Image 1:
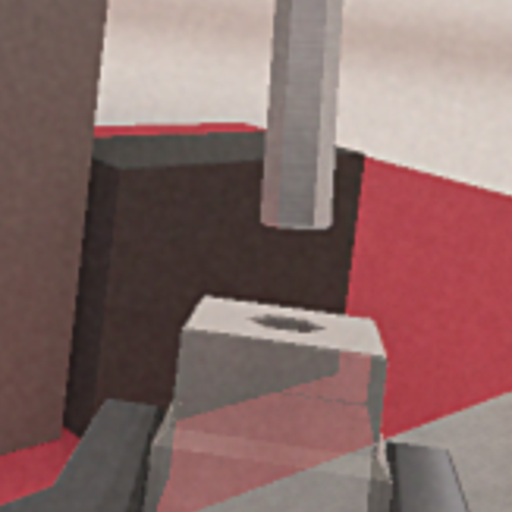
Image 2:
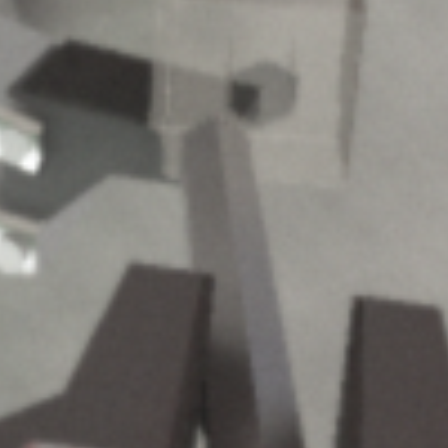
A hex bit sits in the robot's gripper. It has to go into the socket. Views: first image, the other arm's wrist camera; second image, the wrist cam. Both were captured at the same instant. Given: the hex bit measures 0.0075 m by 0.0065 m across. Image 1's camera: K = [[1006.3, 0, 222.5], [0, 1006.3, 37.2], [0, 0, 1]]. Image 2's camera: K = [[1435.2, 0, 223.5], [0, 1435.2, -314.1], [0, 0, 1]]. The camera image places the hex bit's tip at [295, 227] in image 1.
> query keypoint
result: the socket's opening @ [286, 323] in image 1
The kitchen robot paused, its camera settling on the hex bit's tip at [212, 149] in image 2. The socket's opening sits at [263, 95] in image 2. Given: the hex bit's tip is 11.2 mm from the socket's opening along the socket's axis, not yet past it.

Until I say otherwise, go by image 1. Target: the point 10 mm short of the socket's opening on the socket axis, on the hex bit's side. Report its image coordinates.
[296, 233]
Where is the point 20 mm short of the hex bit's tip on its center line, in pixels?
[306, 41]
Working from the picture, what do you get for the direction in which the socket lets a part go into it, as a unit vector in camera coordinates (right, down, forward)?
[-0.12, 0.99, -0.08]
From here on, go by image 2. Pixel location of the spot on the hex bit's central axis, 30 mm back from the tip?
[240, 348]
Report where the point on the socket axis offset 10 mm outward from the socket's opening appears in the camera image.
[268, 148]
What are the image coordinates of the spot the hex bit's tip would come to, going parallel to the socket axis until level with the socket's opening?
[211, 90]
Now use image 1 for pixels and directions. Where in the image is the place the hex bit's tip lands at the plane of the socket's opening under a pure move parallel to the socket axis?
[282, 333]
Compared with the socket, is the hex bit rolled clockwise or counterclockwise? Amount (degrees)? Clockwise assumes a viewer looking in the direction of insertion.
counterclockwise, 1°
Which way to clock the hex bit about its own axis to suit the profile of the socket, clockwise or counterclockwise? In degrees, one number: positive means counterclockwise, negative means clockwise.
-1
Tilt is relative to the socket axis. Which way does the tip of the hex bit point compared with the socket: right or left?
Right
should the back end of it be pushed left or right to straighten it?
right
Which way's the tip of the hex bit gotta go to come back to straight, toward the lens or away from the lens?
Away
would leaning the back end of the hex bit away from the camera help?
no
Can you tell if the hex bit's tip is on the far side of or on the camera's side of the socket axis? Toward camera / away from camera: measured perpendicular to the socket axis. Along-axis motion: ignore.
camera's side
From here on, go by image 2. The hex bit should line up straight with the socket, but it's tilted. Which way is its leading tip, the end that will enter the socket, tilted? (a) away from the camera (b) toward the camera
a
